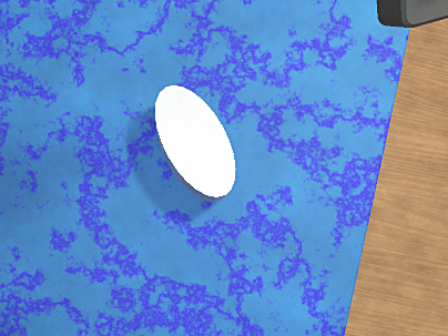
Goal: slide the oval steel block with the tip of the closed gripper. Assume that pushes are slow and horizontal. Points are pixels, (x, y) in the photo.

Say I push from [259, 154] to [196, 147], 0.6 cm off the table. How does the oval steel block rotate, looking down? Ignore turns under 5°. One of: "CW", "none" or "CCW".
none

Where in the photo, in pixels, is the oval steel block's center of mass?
[194, 146]

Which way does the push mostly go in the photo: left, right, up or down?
left
